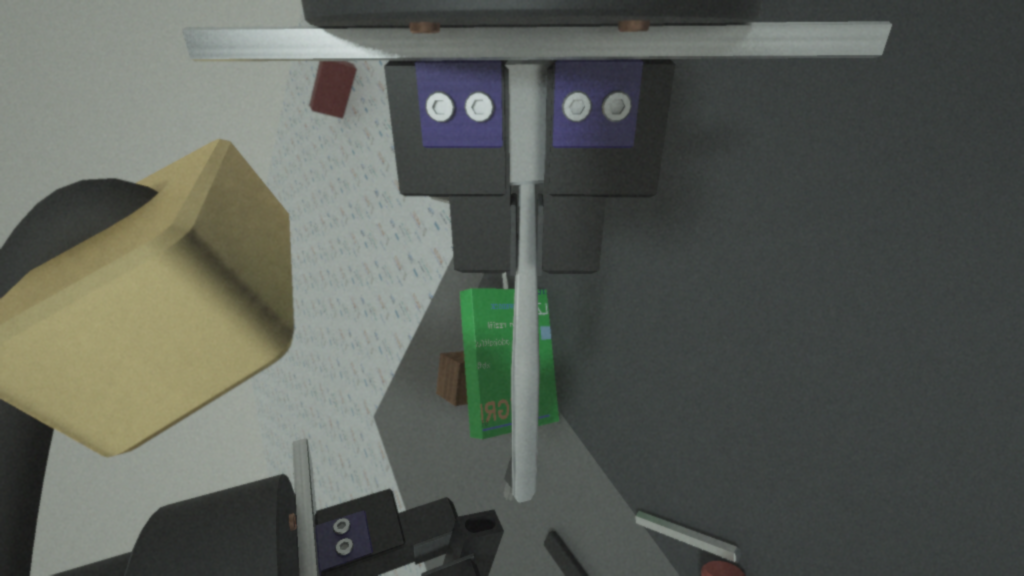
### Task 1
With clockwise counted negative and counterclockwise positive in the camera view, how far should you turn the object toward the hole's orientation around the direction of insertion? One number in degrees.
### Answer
+9°
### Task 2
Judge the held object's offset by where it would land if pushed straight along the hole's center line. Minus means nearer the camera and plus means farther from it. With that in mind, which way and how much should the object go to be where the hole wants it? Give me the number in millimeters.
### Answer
-7 mm
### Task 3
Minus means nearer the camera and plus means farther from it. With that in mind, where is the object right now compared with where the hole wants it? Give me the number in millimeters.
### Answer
+7 mm
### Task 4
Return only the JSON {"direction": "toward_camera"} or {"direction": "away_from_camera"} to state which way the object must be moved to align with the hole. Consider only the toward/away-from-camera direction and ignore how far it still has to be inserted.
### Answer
{"direction": "toward_camera"}
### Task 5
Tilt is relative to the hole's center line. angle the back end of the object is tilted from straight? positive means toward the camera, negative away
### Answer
+9°
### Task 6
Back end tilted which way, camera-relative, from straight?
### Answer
Toward the camera.
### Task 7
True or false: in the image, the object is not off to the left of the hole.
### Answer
True
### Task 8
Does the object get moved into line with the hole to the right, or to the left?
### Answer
left
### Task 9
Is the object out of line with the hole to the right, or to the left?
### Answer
right
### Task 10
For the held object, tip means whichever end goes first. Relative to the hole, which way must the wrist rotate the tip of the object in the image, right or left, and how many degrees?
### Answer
Left, 13 degrees
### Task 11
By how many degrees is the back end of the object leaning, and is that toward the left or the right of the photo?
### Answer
13°, toward the left.
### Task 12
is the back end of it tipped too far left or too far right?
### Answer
left
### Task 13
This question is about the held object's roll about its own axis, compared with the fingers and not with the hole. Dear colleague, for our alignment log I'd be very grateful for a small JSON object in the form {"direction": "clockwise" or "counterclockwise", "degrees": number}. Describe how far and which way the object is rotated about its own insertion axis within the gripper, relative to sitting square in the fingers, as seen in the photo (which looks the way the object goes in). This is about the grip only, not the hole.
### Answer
{"direction": "counterclockwise", "degrees": 17}
